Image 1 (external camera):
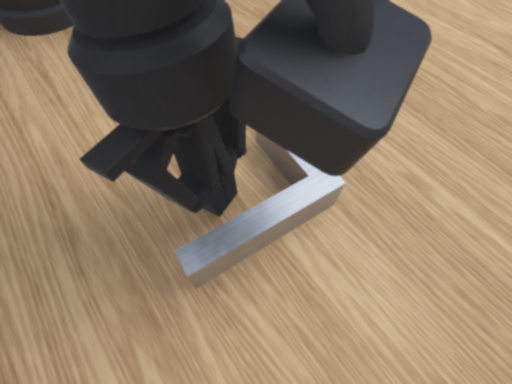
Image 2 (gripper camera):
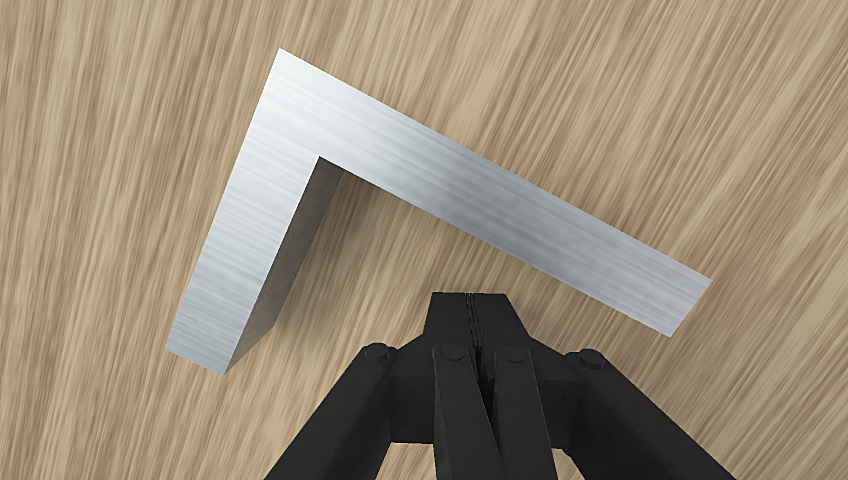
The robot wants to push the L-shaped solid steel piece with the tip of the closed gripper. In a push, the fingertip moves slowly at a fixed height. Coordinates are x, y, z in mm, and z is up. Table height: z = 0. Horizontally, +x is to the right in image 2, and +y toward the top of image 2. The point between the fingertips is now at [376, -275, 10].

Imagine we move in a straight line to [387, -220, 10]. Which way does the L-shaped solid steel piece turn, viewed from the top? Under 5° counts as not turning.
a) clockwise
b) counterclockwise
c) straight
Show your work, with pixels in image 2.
The push goes from [467, 319] to [517, 115].
In image 2, it goes mostly up.
The center of mass is at [399, 214].
The push's line passes right of the center of mass.
Pushing up, right of the center of mass, turns it counterclockwise.
Answer: b

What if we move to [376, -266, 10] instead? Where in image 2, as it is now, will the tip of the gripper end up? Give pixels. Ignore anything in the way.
[468, 289]

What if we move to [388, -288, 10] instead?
[506, 361]

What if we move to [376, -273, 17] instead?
[470, 323]
